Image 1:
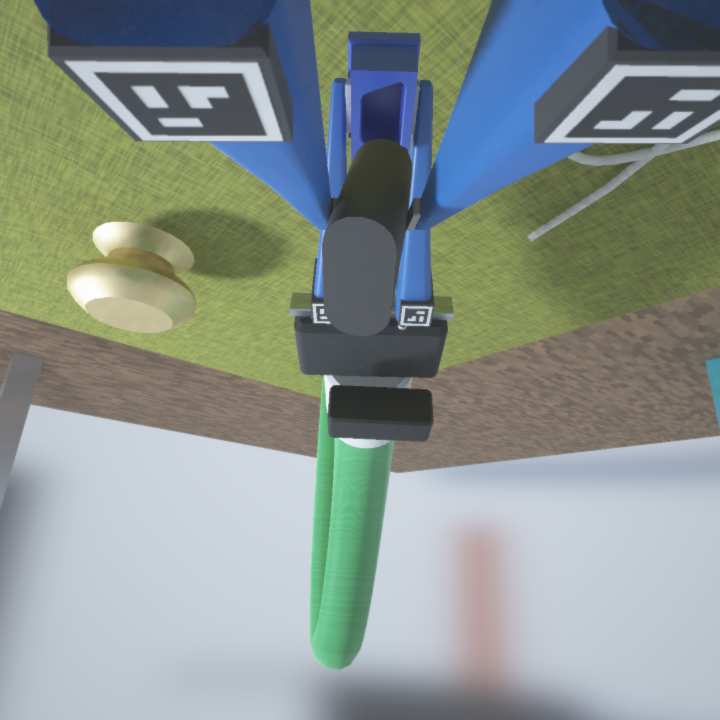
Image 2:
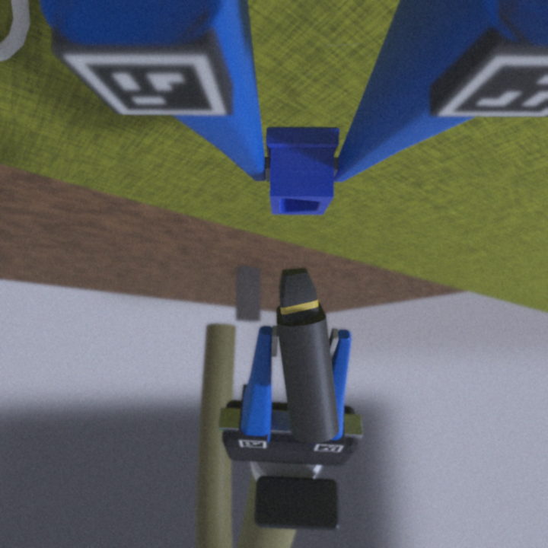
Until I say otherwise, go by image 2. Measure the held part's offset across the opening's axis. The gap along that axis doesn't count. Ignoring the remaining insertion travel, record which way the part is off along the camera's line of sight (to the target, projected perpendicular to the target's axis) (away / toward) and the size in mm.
Toward, 3.8 mm
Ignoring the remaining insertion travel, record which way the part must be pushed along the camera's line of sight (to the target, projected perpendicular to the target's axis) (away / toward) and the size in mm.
Away, 3.8 mm
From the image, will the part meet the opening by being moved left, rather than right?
No
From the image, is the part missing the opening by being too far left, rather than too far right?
Yes
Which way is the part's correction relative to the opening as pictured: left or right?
Right
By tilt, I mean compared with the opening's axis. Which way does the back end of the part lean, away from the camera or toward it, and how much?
Away from the camera, 11 degrees.
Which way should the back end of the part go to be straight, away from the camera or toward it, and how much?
Toward the camera, 11 degrees.
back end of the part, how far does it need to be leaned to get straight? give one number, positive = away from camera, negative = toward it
-11°
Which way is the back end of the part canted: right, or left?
It's canted right.
